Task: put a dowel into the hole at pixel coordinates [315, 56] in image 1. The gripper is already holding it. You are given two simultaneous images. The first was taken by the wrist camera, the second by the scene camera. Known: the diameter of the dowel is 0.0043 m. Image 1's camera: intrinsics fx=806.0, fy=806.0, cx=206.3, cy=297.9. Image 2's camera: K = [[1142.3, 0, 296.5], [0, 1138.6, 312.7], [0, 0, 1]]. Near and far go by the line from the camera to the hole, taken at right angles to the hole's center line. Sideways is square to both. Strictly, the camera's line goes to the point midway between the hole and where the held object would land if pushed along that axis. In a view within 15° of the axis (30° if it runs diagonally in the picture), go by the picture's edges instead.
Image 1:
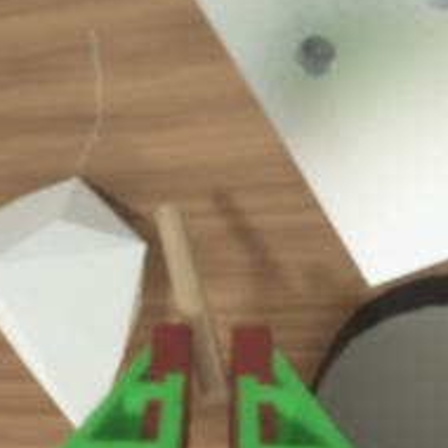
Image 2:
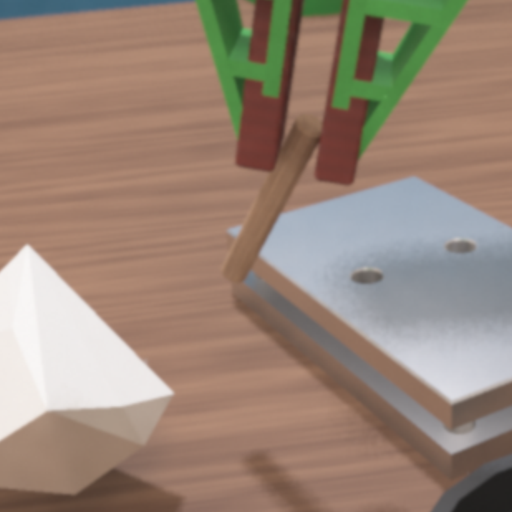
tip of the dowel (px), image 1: (168,210)
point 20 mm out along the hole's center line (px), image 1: (296,110)
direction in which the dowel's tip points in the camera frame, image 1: [-0.23, -0.82, 0.52]
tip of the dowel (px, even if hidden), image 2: (233,273)
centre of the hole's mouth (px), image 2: (366,275)
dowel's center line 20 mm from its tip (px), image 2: (276,191)
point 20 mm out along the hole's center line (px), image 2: (363,171)
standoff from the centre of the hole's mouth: 12.5 mm
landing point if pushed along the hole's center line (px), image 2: (240,341)
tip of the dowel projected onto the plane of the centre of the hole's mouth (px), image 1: (187,173)
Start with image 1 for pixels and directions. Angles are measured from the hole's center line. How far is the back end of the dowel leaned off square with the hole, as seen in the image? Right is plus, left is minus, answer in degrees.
32°
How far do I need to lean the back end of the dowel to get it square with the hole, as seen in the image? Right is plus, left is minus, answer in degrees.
-32°
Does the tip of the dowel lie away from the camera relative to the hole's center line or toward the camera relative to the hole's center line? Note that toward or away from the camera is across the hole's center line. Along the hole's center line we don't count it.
away
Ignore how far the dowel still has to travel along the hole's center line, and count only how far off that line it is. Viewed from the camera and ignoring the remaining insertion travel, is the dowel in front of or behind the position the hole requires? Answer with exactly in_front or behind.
behind
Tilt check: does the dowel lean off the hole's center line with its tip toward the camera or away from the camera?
toward
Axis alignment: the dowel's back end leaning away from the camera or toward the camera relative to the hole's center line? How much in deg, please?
away, 11°
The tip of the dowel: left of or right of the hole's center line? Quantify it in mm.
left, 10.9 mm
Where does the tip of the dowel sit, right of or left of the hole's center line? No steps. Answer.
left
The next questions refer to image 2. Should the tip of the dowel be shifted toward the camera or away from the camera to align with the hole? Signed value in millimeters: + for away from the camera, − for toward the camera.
20.3
